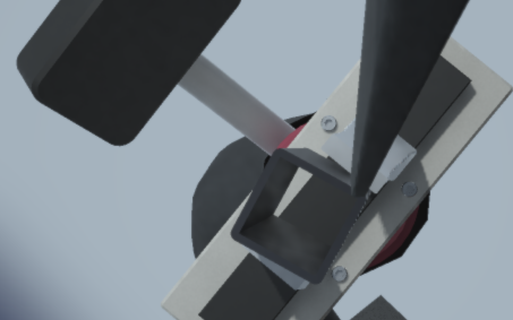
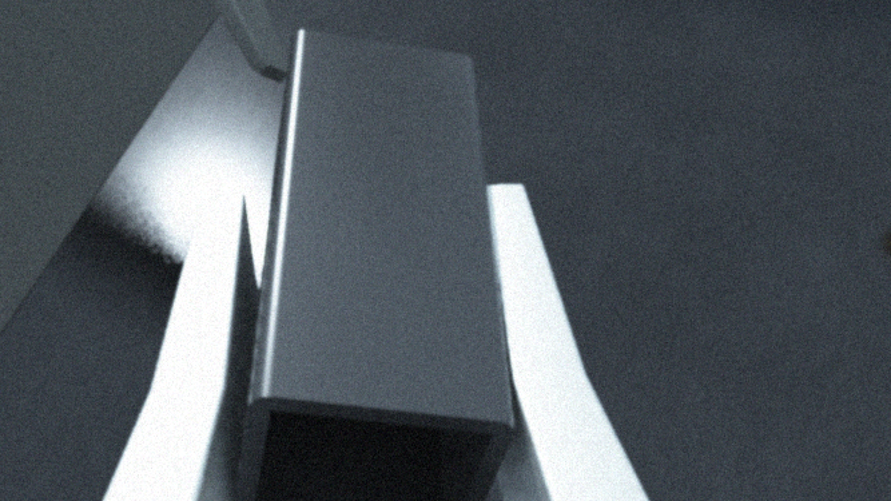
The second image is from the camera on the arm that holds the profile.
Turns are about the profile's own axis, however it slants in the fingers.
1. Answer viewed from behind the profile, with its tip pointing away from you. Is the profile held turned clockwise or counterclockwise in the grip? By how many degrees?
10.8° clockwise
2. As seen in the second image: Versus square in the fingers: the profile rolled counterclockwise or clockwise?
clockwise
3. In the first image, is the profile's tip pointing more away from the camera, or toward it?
toward
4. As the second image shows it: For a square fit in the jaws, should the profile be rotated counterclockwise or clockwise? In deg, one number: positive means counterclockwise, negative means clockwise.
10.8
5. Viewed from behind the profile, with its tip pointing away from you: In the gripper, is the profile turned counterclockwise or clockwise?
clockwise
